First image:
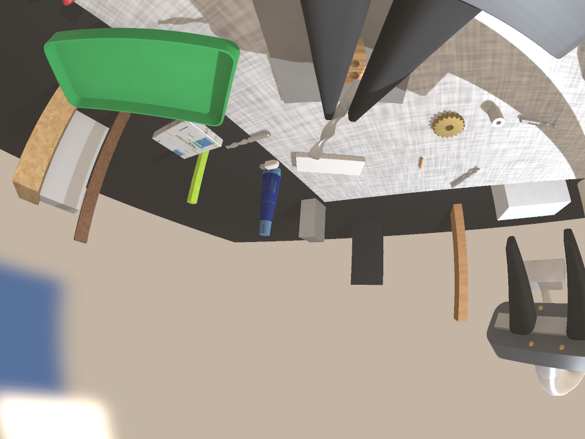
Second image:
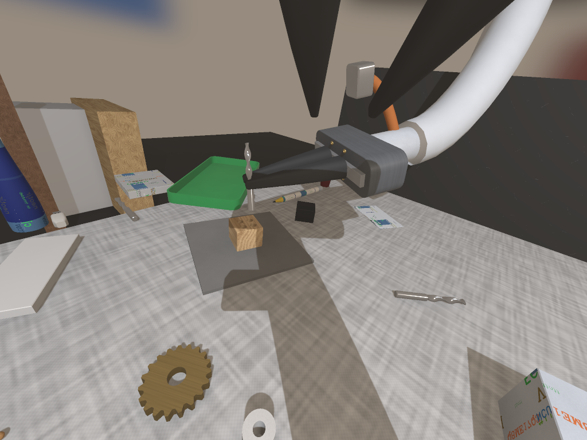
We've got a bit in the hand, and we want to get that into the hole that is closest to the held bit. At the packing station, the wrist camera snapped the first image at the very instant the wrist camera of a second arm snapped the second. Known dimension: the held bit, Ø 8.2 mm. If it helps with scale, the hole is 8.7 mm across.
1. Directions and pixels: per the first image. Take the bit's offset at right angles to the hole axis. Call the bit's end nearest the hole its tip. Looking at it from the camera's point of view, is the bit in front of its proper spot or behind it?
behind

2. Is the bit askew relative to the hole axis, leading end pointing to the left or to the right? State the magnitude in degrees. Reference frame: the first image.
23° right

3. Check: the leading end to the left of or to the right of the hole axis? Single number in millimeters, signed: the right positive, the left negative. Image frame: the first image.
0.8

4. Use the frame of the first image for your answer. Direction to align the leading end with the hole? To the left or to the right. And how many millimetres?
0.8 mm left
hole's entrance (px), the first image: (354, 63)
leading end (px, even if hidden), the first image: (358, 82)
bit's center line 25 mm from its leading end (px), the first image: (347, 100)
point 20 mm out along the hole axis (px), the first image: (356, 77)
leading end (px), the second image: (251, 211)
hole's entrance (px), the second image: (253, 225)
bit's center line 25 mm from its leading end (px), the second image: (250, 191)
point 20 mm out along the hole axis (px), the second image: (253, 211)
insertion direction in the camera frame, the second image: [-0.12, 0.86, 0.49]
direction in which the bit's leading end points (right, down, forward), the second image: [0.04, 0.99, 0.13]
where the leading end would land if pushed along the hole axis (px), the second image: (251, 226)
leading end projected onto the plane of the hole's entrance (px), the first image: (355, 67)

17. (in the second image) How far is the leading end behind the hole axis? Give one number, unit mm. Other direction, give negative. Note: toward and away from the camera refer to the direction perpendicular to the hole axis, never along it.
-2.5

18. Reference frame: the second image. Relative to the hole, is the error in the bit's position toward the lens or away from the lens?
Toward the lens

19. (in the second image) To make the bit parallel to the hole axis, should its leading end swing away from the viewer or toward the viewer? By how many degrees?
23° away

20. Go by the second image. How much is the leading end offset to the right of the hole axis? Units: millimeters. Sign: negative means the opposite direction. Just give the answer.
-2.8

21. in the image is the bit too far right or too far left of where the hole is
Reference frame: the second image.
too far left
